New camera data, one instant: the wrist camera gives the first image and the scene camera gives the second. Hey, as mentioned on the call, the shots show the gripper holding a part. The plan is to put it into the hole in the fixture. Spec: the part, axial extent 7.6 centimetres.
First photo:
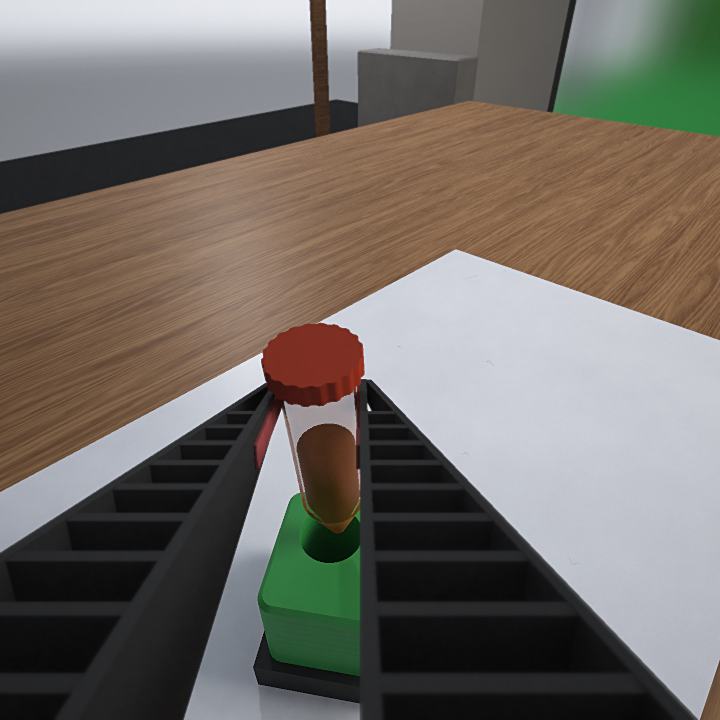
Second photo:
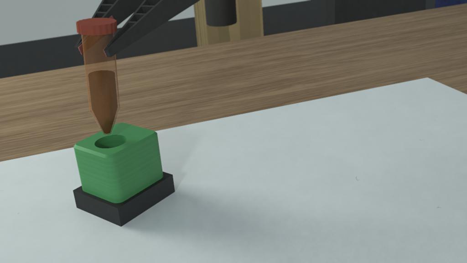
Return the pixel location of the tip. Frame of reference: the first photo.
[338, 526]
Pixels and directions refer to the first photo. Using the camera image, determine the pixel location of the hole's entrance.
[331, 533]
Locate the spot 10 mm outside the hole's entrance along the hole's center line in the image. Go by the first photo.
[330, 516]
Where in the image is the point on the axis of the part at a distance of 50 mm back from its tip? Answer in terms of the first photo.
[323, 426]
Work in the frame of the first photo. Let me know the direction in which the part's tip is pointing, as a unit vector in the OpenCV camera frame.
[0.05, 0.77, 0.64]
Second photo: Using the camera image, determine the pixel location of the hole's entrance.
[110, 141]
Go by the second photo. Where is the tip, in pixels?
[107, 133]
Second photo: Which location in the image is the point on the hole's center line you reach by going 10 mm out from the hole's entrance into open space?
[108, 127]
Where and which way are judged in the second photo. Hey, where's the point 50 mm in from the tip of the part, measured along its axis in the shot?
[100, 61]
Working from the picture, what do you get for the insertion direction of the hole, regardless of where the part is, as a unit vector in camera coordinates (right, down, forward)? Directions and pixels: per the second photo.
[0.07, 0.91, 0.40]
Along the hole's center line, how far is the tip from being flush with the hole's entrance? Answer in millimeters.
5.1 mm
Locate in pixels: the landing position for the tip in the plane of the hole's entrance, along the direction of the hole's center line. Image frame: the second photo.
[108, 140]
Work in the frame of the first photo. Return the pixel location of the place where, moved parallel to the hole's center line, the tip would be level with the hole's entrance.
[338, 535]
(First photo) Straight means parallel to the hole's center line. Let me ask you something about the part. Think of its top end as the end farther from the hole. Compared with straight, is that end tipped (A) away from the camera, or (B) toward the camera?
B
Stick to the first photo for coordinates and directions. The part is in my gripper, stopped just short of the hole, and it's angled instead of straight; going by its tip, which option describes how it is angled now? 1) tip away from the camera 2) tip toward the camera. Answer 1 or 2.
1
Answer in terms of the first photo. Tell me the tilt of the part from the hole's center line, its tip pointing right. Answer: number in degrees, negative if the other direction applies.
3.3
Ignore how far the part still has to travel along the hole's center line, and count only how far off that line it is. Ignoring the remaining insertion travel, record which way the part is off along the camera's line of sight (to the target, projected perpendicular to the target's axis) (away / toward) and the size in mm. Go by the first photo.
Toward, 1.0 mm
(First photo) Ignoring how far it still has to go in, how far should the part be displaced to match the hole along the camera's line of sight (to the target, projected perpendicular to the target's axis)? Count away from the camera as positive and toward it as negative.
+1.0 mm
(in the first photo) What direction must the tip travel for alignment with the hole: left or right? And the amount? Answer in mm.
Left, 2.5 mm
